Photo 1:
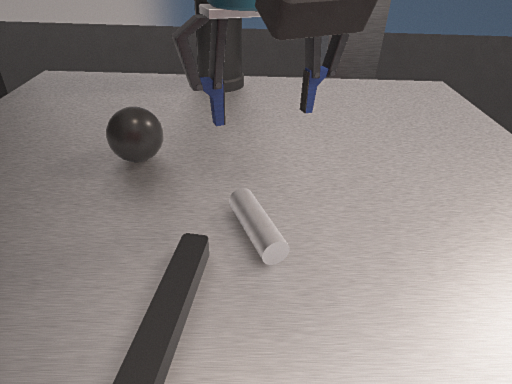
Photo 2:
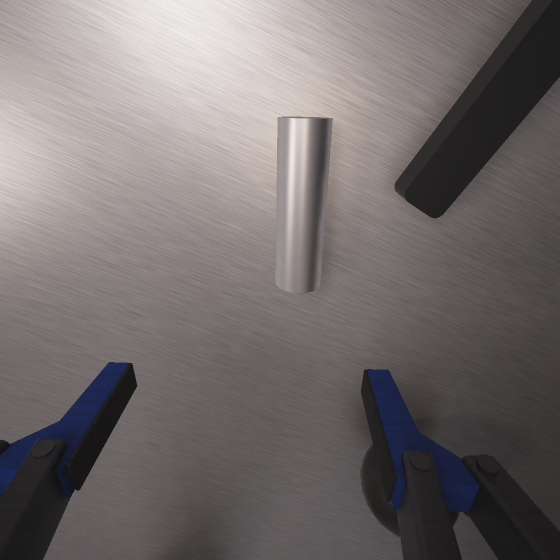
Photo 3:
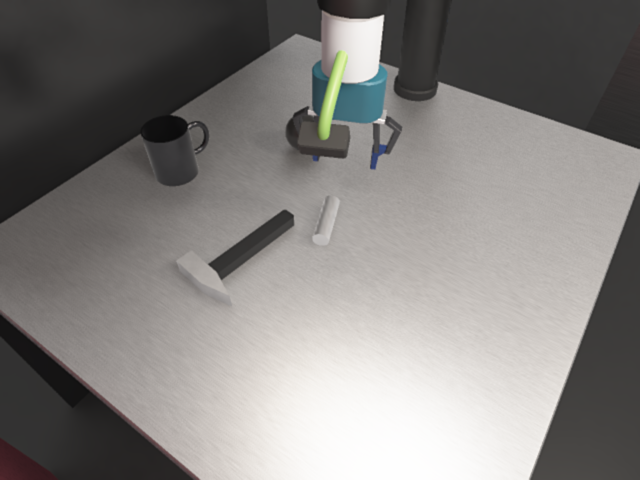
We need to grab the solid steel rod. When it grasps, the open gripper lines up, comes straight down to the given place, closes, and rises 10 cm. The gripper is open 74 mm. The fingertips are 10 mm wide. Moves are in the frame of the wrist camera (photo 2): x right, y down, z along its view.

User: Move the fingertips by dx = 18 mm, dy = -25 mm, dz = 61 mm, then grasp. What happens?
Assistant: The fingers miss it, and close on air.

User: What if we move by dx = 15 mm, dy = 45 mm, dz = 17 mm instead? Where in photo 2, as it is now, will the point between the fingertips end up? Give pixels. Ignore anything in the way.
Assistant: [290, 484]

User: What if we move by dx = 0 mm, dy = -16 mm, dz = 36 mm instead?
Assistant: [255, 317]

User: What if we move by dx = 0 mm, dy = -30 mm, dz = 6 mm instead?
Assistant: [249, 284]

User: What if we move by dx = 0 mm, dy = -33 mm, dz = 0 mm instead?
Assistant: [247, 274]

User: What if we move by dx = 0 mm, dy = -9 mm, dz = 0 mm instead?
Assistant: [247, 350]

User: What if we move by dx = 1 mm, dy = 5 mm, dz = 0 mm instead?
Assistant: [250, 393]

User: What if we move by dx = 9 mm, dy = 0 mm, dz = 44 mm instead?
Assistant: [276, 350]

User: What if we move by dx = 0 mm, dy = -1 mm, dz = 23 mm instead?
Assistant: [253, 357]
